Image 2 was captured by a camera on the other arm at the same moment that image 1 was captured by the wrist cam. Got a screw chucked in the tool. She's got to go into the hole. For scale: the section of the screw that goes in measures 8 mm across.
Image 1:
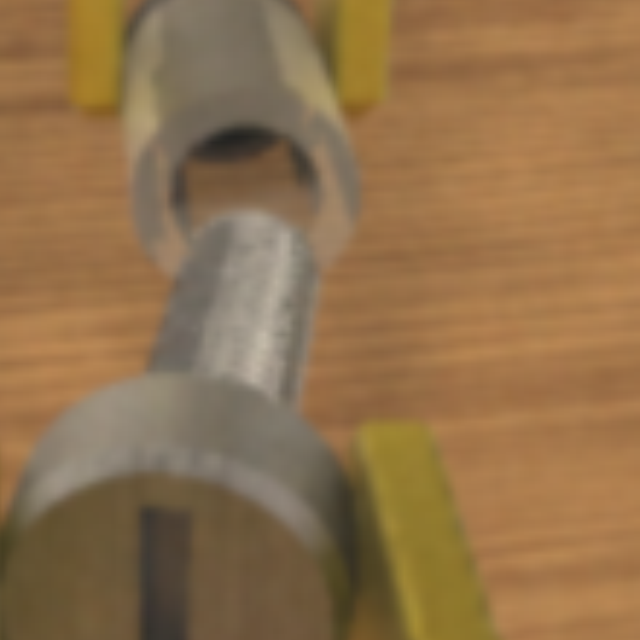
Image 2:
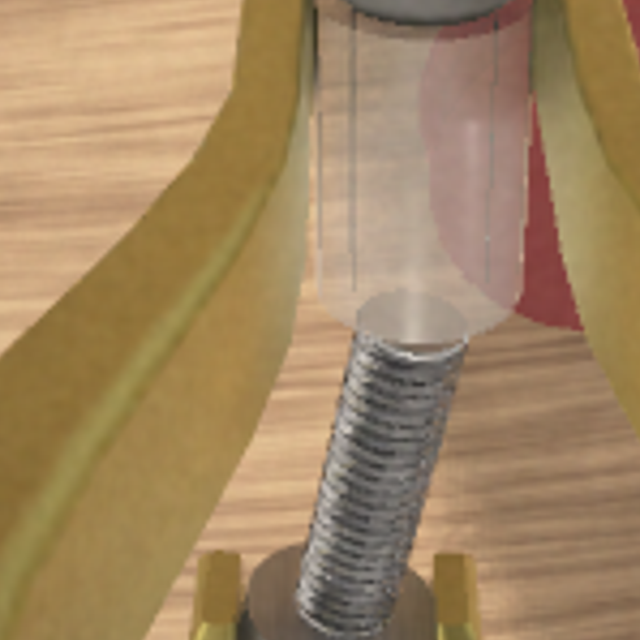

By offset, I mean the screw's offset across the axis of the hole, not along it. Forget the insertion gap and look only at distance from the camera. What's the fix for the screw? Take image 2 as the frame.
Move it toward the camera.
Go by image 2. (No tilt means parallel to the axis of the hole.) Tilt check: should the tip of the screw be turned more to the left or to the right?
left
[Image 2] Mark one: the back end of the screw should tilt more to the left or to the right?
right
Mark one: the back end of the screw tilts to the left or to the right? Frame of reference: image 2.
left
